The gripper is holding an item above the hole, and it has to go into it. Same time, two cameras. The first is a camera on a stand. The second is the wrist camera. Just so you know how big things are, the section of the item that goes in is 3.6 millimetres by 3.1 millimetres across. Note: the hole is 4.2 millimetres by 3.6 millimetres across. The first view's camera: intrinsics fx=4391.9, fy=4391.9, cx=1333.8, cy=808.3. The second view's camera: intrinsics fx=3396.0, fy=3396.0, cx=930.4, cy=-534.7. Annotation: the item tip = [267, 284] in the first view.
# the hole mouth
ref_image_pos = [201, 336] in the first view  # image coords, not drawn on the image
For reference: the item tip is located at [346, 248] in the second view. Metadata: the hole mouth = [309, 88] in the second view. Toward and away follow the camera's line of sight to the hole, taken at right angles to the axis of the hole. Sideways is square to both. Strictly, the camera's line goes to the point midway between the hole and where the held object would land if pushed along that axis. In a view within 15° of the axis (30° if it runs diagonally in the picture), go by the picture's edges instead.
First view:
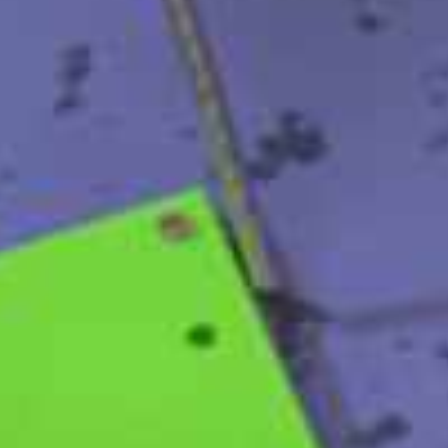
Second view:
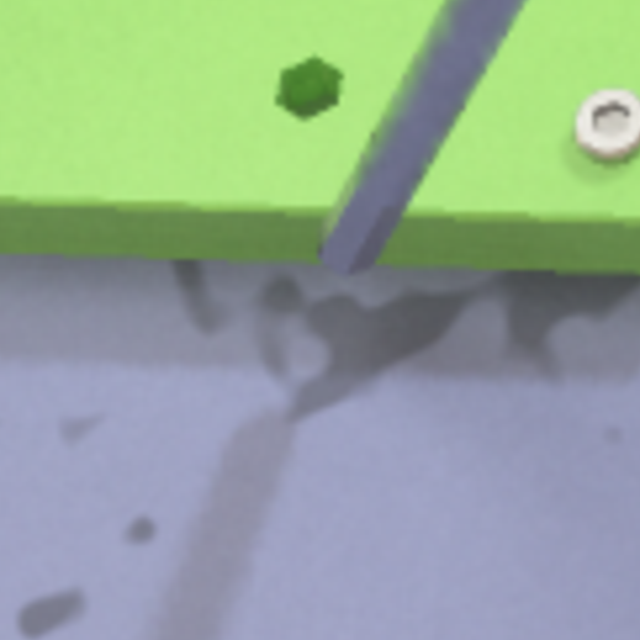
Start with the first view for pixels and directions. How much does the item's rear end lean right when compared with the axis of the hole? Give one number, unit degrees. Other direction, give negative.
-2

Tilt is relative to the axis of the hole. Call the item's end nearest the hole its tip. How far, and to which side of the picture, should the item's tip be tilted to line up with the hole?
2° to the left

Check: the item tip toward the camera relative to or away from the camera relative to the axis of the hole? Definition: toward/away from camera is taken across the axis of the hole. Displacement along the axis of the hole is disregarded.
away

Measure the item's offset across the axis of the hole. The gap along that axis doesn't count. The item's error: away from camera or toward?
Away from the camera.

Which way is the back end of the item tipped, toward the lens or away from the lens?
Away from the lens

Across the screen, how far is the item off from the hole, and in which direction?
10 mm to the right
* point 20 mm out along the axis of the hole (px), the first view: [171, 237]
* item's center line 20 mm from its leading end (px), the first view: [224, 147]
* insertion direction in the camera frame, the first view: [-0.04, 0.52, 0.86]
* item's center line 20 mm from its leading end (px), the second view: [432, 93]
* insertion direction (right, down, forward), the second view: [0.04, 0.63, 0.77]
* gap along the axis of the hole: 0.001 m
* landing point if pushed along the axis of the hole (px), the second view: [348, 254]
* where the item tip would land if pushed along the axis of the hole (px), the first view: [268, 287]
